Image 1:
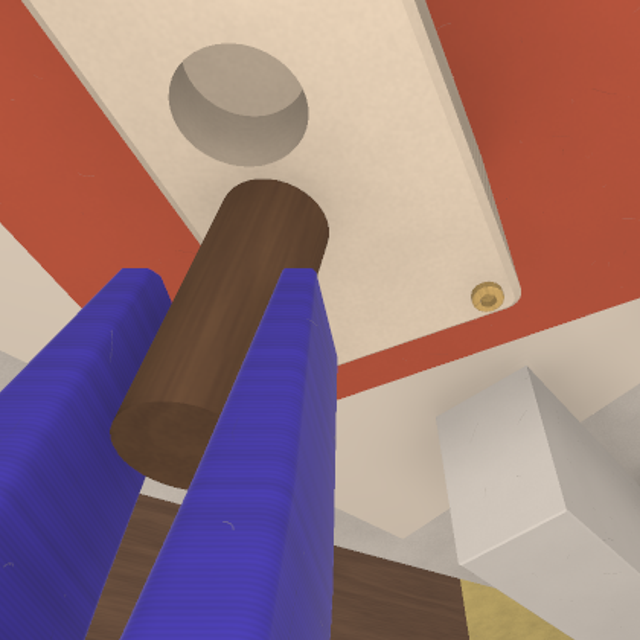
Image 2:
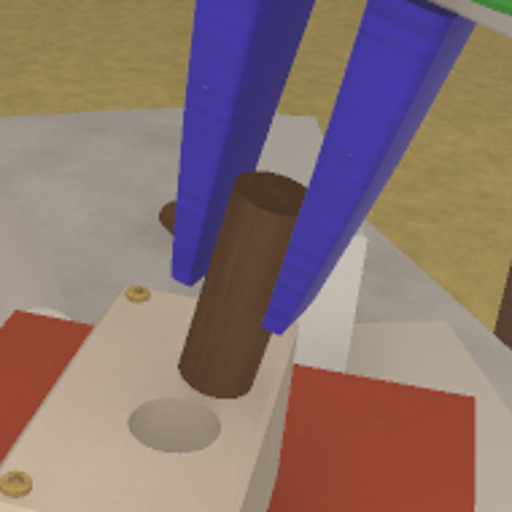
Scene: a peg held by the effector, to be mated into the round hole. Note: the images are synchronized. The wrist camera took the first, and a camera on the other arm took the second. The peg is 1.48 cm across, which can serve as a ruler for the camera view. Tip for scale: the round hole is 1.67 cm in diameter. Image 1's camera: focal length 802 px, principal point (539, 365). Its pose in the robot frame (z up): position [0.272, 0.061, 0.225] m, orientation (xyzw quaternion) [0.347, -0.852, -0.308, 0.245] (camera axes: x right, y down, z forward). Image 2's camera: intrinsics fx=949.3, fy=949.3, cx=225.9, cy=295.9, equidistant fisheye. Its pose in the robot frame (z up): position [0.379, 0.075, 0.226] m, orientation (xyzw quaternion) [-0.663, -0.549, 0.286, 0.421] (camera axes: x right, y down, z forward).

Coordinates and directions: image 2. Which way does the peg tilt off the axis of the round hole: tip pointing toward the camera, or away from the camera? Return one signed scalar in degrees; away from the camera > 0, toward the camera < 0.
5

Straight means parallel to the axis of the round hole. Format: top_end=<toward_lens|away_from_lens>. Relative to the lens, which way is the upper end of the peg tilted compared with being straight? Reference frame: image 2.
top_end=toward_lens

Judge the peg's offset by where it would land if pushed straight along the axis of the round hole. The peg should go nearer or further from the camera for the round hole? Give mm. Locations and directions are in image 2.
Nearer, 15.3 mm.

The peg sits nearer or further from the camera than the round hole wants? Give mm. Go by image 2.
Further, 15.3 mm.

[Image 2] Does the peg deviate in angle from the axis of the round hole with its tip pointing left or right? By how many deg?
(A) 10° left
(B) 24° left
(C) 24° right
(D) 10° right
A

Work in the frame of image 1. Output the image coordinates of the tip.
(275, 224)

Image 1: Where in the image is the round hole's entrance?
(240, 108)

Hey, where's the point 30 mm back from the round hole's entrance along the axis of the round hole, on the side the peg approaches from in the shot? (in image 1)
(224, 248)

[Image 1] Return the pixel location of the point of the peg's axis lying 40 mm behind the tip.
(186, 446)

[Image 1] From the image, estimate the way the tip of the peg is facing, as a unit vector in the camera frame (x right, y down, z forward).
[0.00, -0.71, 0.71]

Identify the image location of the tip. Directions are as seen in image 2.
(215, 372)

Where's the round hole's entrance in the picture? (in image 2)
(174, 424)

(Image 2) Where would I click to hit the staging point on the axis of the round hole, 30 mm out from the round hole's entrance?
(185, 276)

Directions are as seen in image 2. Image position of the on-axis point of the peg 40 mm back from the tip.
(276, 195)

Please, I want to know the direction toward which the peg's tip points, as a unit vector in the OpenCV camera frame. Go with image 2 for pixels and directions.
[-0.26, 0.79, 0.55]

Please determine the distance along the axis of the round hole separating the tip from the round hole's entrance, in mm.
1.7 mm

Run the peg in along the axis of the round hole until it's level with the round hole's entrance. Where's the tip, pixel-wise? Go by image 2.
(215, 380)

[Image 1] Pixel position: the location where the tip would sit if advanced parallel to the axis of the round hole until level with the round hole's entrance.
(275, 218)
